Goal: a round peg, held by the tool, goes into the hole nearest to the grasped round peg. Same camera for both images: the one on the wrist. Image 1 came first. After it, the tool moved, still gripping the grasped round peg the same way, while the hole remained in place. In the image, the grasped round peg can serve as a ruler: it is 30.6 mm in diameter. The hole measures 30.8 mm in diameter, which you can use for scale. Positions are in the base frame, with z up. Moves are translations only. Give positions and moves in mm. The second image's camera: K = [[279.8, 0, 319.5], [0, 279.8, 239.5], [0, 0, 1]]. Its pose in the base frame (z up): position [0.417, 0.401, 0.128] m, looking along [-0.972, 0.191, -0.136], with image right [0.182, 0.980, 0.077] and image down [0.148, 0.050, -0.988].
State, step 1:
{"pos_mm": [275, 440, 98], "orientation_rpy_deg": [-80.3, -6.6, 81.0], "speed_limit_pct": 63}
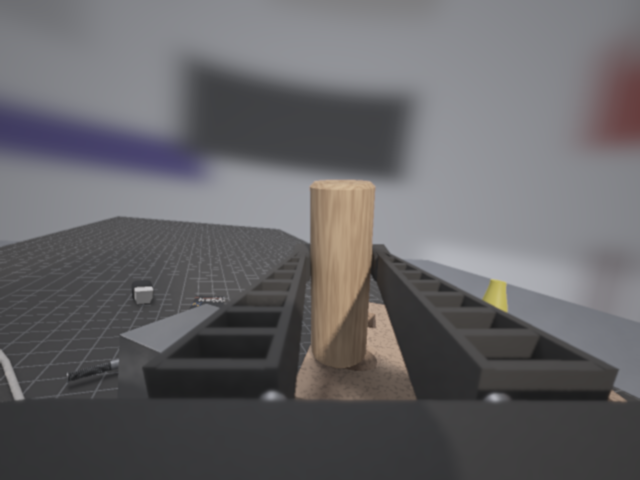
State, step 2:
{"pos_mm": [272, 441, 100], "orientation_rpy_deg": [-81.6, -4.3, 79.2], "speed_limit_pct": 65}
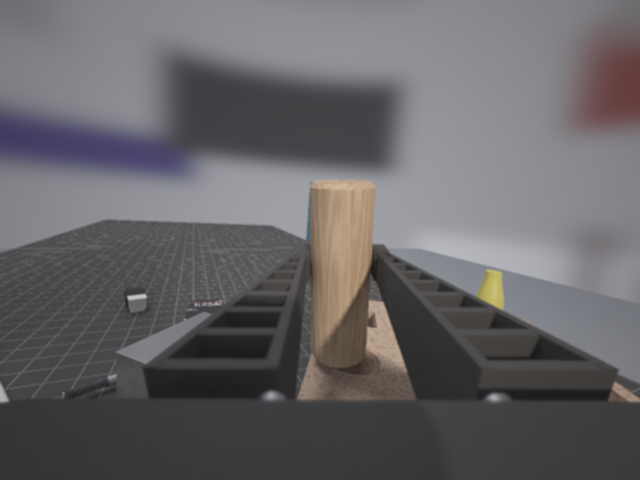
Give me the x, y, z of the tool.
[272, 441, 100]
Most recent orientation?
[-81.6, -4.3, 79.2]
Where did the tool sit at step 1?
[275, 440, 98]
